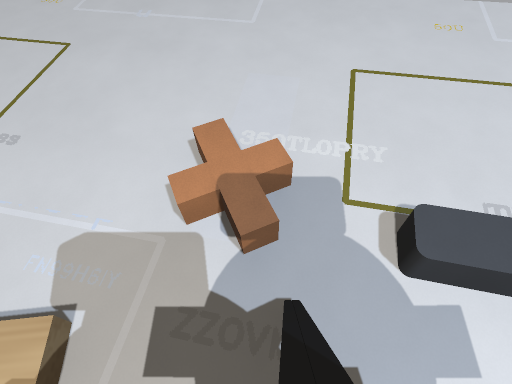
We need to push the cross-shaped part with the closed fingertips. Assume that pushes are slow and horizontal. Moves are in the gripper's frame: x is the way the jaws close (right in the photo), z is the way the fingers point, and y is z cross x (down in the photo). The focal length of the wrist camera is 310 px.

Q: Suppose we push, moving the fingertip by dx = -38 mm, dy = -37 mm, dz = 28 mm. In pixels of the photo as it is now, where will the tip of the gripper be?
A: (212, 210)

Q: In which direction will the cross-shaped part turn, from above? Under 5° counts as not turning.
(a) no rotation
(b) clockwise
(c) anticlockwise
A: b

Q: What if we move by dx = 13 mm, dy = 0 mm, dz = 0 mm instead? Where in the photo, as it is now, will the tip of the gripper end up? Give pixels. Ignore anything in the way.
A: (323, 304)

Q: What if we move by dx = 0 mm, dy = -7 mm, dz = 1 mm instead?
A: (291, 287)

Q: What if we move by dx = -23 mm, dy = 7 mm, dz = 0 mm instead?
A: (237, 319)

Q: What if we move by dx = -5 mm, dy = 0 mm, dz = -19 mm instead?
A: (282, 324)
